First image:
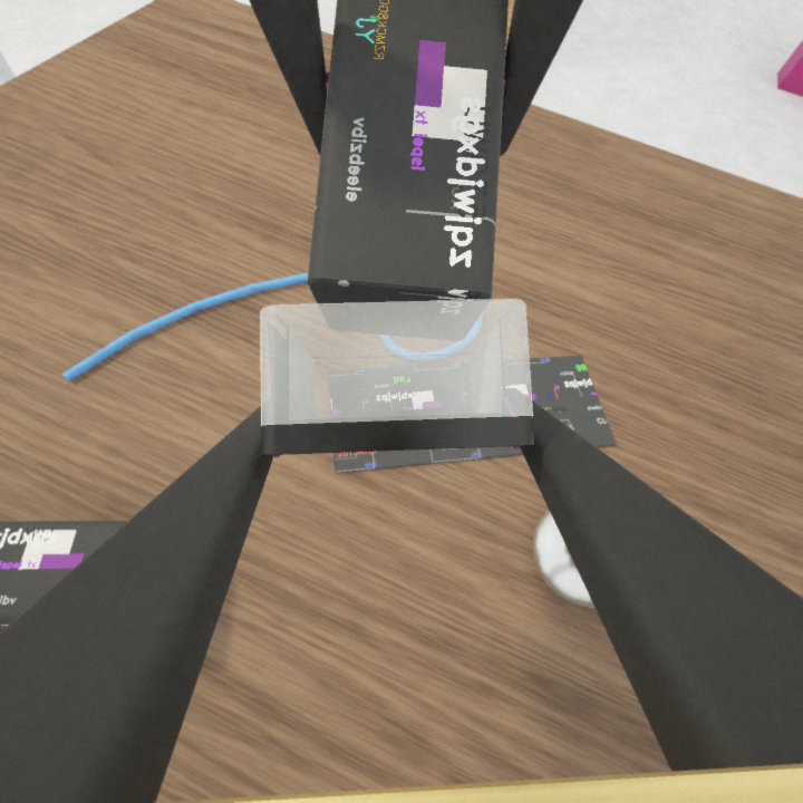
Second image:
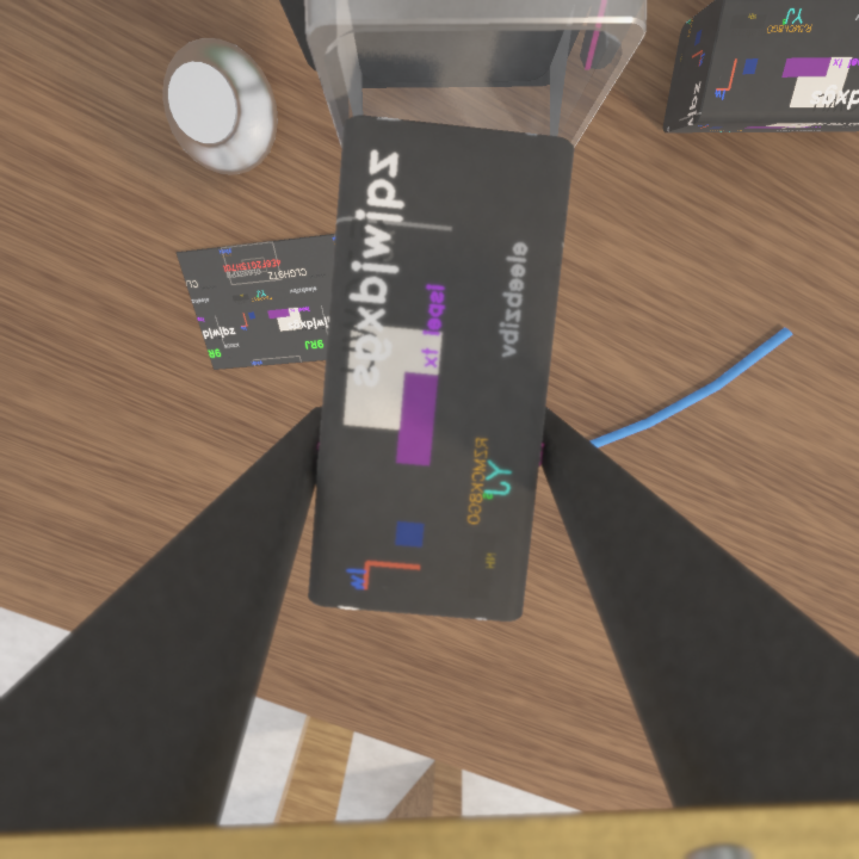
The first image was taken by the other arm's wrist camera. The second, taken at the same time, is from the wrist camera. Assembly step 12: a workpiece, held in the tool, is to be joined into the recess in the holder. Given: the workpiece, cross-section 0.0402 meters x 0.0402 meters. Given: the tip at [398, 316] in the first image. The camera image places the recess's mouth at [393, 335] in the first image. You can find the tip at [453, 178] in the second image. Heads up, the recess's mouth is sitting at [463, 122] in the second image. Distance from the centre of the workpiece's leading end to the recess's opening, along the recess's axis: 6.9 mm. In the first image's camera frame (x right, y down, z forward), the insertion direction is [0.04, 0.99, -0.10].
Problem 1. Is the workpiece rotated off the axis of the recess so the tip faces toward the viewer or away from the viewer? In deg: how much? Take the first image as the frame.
0°
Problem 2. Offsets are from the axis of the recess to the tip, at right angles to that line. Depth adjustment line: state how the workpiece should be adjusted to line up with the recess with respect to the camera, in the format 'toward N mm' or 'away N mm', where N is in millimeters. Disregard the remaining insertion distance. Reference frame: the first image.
toward 8 mm
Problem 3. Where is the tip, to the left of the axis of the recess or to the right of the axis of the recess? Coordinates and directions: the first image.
right
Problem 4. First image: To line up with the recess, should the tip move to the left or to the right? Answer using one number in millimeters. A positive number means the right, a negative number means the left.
-1
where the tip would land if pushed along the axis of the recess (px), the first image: [399, 343]
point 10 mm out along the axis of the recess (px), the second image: [464, 176]
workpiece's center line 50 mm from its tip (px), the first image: [412, 134]
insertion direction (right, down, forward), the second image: [-0.02, -1.00, -0.07]
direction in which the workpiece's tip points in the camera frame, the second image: [0.09, -0.99, -0.08]
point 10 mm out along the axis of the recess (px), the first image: [391, 294]
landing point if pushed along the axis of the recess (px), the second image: [452, 143]
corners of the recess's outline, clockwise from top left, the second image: [332, 42], [618, 39], [544, 172], [365, 174]
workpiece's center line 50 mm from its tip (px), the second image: [430, 417]
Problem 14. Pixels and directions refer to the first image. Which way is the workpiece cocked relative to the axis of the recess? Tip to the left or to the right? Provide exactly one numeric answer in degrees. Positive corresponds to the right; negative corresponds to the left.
-7
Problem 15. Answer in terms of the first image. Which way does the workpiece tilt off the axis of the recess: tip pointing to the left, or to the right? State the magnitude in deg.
left, 7°
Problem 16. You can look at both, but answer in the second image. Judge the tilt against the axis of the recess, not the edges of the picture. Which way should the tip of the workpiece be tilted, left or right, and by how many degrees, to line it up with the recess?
Left, 7 degrees
